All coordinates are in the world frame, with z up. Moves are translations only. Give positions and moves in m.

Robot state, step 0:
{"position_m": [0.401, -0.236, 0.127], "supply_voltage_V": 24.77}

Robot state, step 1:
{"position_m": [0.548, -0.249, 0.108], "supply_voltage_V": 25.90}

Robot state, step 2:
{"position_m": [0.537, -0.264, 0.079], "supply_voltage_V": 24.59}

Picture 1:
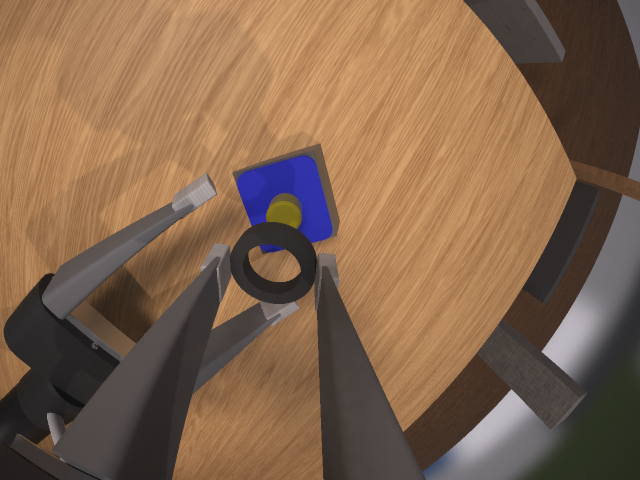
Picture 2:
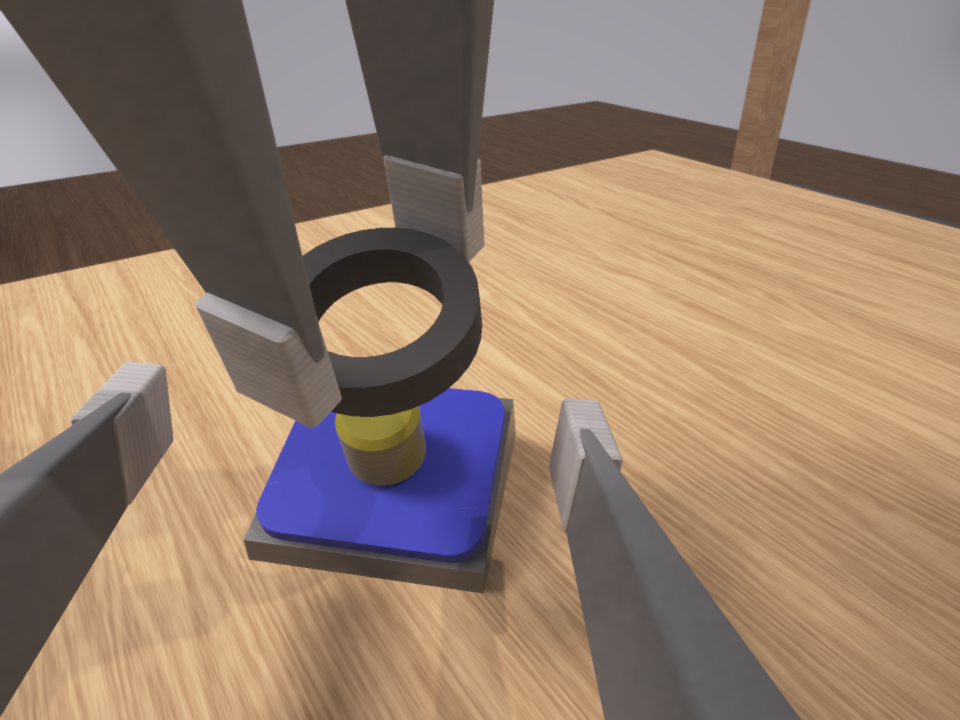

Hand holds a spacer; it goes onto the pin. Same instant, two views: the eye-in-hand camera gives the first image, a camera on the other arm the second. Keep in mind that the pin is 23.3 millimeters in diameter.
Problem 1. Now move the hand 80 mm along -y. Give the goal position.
[0.537, -0.344, 0.079]
